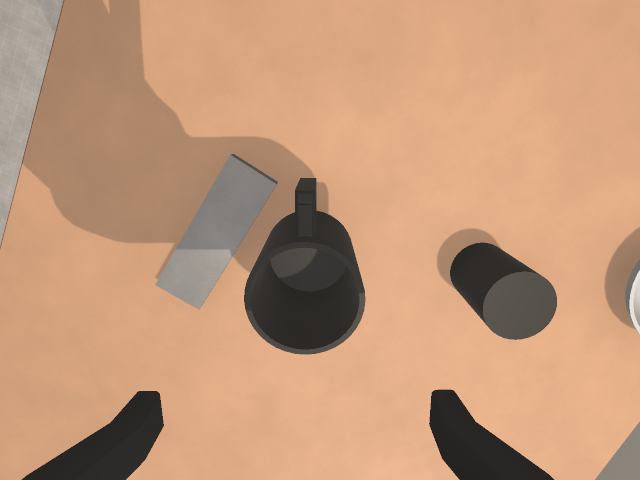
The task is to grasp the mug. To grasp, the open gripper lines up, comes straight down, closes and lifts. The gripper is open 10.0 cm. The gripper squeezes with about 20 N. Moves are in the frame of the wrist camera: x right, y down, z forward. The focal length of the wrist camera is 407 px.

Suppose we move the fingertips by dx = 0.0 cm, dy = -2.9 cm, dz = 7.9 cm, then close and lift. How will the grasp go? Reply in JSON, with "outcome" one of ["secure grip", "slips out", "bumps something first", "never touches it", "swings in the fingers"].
{"outcome": "never touches it"}

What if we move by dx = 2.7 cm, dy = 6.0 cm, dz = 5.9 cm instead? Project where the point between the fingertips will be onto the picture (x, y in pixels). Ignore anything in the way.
[354, 477]

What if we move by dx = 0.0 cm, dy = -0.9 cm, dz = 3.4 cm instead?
[300, 358]

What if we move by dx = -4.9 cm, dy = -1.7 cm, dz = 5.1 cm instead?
[203, 332]

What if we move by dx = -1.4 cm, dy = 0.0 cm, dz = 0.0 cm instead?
[257, 409]

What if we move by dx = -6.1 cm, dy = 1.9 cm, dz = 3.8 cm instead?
[170, 416]

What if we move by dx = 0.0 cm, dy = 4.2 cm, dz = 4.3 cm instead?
[301, 459]

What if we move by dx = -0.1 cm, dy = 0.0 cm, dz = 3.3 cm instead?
[299, 378]
